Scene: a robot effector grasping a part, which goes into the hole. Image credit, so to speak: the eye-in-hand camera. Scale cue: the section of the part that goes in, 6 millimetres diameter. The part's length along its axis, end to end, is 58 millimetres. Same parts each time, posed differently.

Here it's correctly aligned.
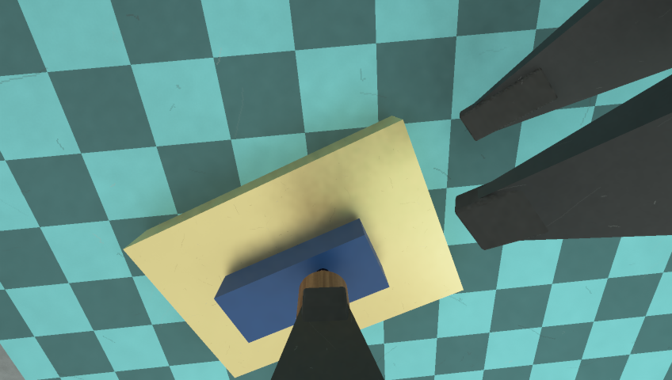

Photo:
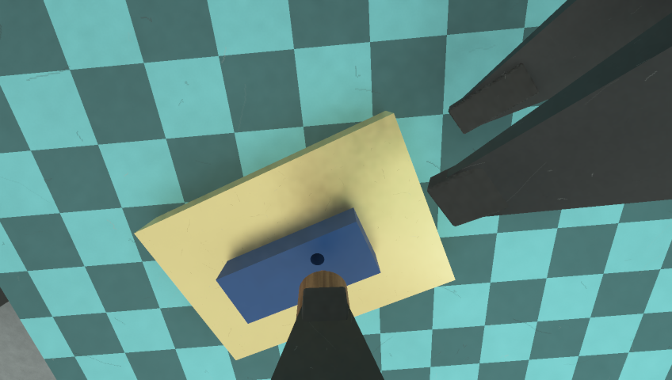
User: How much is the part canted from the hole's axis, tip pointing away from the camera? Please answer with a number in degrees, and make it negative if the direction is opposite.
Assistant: 0
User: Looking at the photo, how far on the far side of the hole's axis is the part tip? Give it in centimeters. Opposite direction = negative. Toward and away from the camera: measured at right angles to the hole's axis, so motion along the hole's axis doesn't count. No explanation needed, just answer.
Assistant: 0.22
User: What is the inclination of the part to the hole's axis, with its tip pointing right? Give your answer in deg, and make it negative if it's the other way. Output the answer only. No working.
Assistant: -2
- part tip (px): (322, 274)
